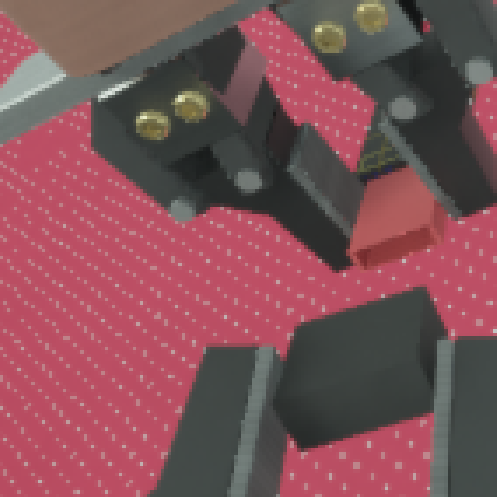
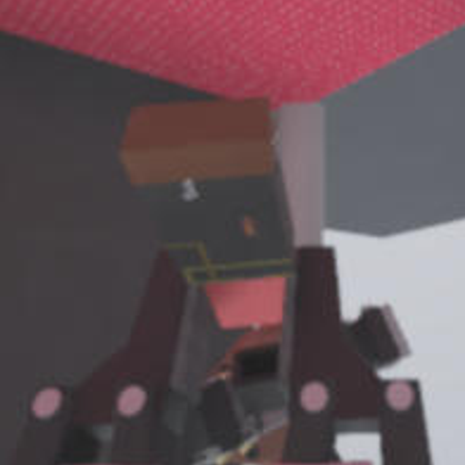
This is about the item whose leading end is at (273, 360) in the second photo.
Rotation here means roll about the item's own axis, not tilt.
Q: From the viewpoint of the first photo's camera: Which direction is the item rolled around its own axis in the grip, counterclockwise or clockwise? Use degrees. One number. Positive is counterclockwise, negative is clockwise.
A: 16.6
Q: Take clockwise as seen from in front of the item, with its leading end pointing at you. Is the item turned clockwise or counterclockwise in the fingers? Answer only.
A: Clockwise
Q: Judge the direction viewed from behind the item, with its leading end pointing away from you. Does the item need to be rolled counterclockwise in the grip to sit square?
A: No
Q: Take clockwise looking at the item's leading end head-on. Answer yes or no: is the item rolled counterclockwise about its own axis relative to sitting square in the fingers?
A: No
